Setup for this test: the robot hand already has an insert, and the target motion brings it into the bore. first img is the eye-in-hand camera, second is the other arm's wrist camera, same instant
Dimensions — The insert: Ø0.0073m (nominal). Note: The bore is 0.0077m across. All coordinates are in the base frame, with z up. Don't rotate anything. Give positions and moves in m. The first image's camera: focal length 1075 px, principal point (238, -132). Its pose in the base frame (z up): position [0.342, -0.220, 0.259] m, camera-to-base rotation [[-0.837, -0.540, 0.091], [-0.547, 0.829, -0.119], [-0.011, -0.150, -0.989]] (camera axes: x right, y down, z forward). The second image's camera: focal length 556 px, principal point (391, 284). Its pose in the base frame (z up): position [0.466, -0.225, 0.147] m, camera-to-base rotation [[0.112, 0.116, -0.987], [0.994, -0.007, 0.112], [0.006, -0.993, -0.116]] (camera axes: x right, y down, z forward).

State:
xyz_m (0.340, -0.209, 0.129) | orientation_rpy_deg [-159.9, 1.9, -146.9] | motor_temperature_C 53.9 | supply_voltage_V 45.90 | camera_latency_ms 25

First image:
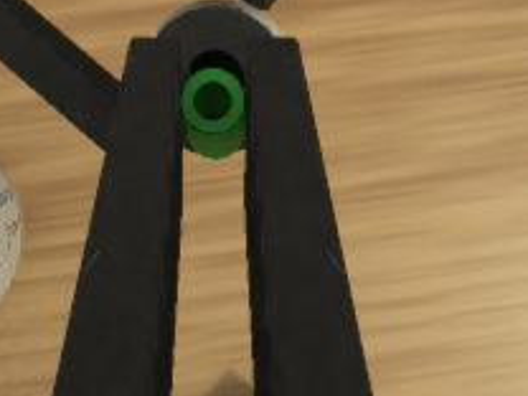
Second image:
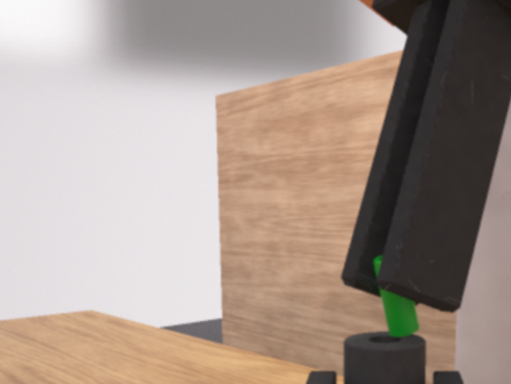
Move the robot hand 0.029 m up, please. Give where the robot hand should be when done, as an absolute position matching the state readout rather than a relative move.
(0.340, -0.209, 0.158)
